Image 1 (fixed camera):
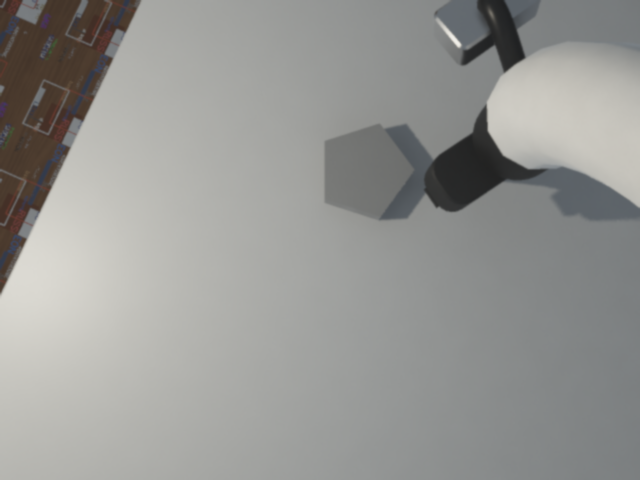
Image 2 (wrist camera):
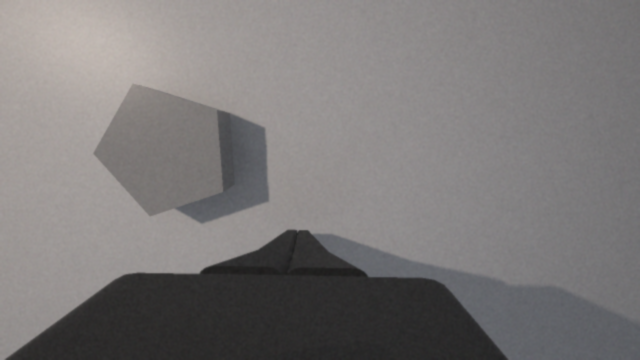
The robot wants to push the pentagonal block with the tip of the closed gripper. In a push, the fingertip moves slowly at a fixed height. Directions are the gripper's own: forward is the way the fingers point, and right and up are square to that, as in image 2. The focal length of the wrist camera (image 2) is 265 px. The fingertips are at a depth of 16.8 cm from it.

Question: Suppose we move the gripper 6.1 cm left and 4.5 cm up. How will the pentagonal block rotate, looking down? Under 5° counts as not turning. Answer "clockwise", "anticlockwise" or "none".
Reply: none

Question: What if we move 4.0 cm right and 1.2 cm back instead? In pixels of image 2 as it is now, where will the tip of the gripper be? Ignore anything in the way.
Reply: [364, 243]
